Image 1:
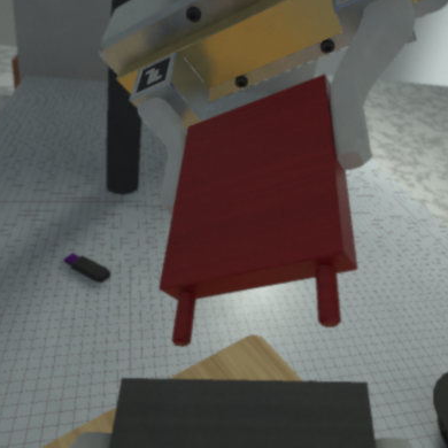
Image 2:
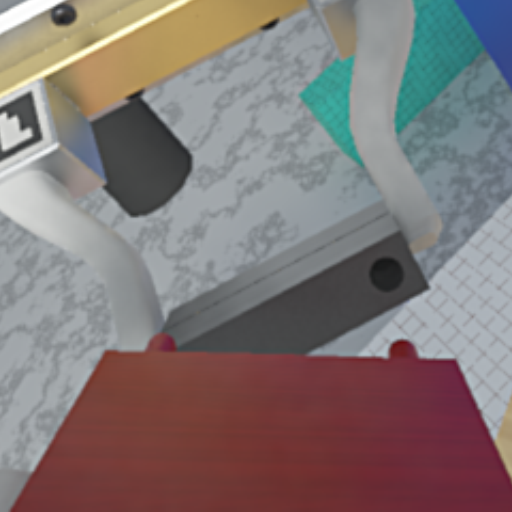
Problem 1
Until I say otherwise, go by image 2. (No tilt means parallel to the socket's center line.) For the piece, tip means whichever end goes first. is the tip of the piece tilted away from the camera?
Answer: no
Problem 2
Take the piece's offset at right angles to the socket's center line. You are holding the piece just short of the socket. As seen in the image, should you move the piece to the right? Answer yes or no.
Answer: Yes
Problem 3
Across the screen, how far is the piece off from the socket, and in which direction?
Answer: 1 mm to the left
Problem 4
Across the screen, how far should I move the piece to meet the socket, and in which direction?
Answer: 1 mm to the right
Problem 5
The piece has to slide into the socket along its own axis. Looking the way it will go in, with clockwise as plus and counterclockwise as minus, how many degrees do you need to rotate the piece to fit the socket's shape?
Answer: -28°
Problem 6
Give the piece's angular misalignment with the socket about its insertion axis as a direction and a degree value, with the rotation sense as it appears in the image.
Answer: clockwise 28 deg
